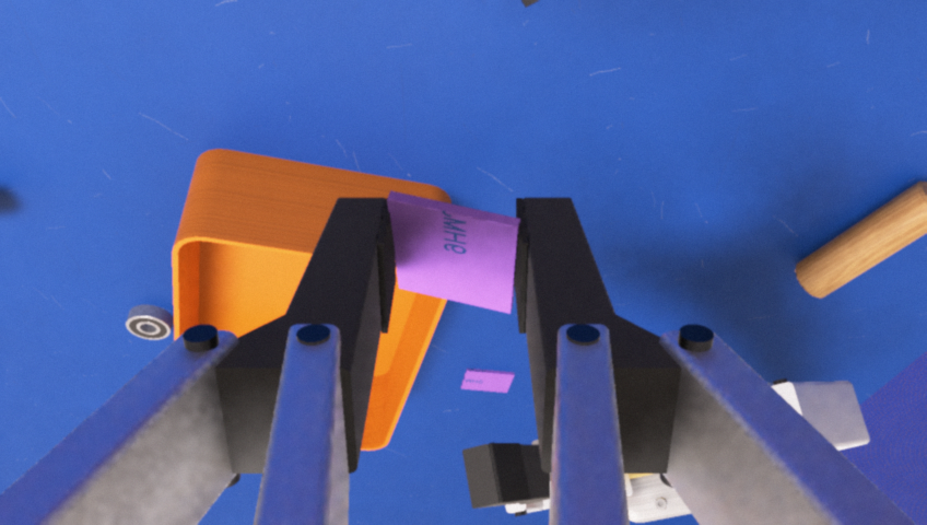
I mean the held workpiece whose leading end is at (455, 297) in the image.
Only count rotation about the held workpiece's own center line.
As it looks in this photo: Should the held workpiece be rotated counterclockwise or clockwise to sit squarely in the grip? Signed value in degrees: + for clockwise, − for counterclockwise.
-15
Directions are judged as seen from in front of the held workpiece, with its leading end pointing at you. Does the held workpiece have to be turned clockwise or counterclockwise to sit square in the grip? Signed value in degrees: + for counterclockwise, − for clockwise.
-15
